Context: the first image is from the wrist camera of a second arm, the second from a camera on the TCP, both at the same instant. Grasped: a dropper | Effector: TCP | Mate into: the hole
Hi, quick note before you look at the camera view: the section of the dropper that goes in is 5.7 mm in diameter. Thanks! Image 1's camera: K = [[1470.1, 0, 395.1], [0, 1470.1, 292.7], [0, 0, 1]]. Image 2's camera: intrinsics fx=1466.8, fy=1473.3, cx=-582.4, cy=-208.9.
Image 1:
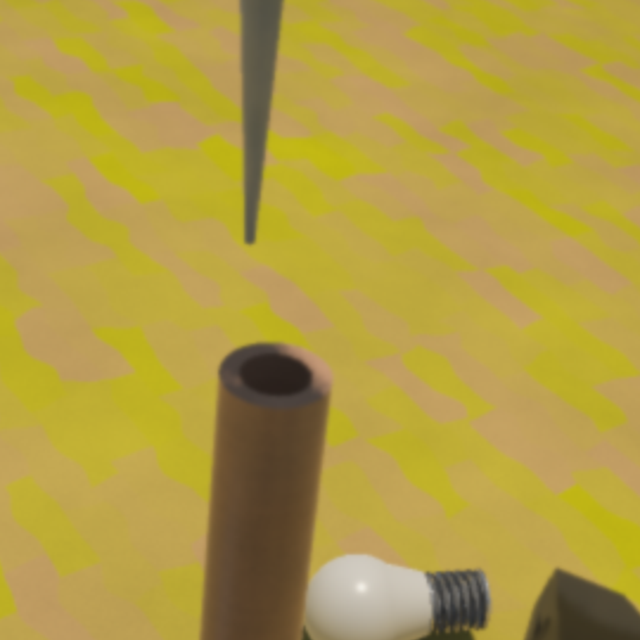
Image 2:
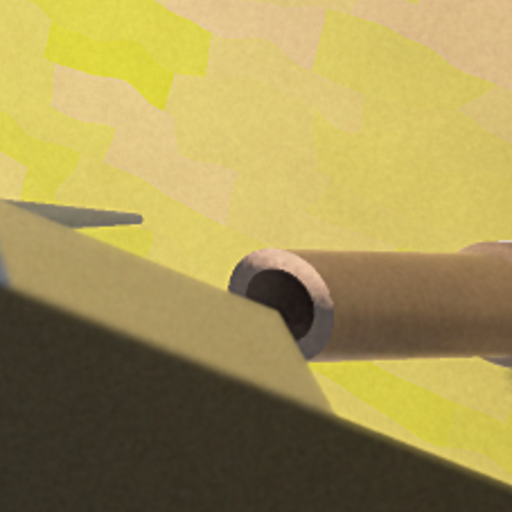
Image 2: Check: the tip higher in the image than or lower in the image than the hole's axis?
Higher
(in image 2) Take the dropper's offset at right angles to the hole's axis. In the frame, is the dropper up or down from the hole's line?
It's up from the line in the frame.
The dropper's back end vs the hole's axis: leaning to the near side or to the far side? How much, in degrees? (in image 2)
1.5 degrees to the far side
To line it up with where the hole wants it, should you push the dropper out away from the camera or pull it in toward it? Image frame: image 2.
Pull in
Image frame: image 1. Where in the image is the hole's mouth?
(276, 374)
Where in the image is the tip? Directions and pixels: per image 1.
(249, 242)
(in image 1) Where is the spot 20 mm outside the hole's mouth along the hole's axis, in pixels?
(292, 202)
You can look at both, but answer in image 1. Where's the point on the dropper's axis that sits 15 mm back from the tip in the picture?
(256, 113)
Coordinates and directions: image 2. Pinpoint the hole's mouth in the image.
(279, 305)
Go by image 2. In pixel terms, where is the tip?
(138, 218)
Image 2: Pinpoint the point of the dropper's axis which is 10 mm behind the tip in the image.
(77, 217)
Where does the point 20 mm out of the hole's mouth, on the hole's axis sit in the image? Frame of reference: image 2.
(159, 305)
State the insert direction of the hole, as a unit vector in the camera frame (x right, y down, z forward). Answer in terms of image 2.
[0.88, 0.16, 0.45]
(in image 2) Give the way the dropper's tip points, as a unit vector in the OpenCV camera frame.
[0.89, 0.14, 0.44]
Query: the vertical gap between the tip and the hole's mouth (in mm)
8
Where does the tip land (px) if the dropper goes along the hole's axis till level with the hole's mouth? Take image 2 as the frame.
(182, 220)
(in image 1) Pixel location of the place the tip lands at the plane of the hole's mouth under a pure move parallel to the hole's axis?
(244, 303)
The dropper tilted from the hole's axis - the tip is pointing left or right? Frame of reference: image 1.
Right
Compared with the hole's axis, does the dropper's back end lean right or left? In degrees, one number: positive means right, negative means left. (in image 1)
-1.6
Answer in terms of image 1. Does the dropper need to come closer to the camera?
Yes.
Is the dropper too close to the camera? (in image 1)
No.
